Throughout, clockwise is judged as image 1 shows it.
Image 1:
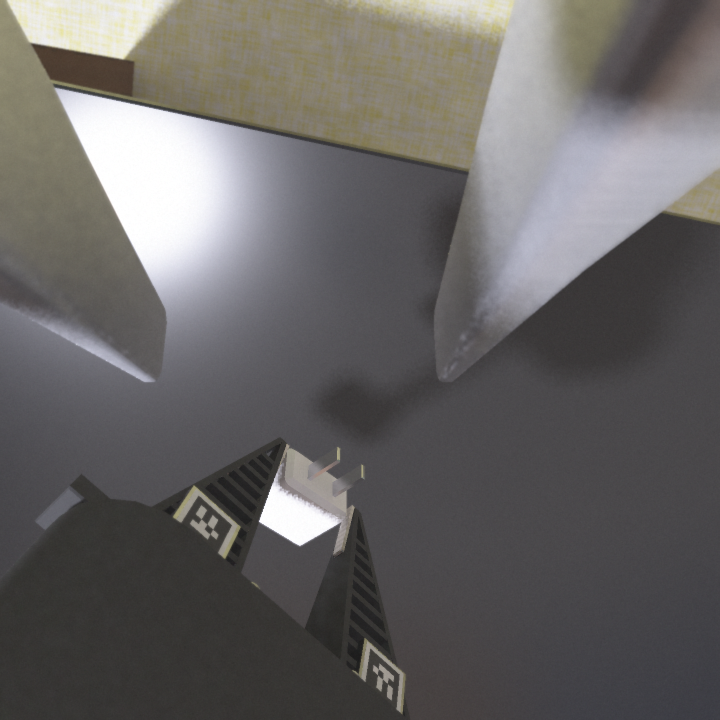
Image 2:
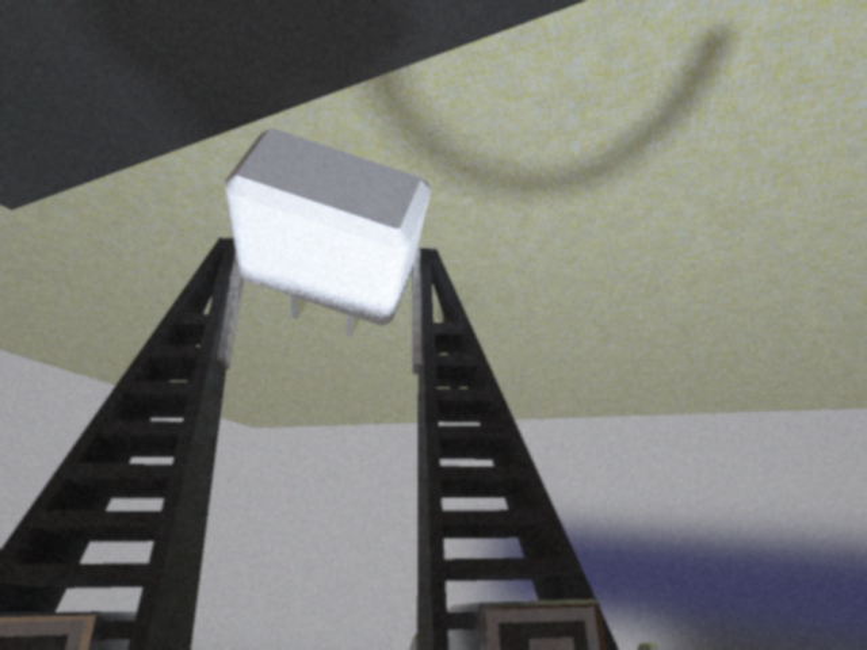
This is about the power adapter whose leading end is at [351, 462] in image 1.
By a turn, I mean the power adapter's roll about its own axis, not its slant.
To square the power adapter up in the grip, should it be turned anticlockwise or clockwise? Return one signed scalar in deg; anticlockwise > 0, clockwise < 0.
-17
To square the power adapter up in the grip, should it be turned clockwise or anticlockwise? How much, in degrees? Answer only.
17° clockwise
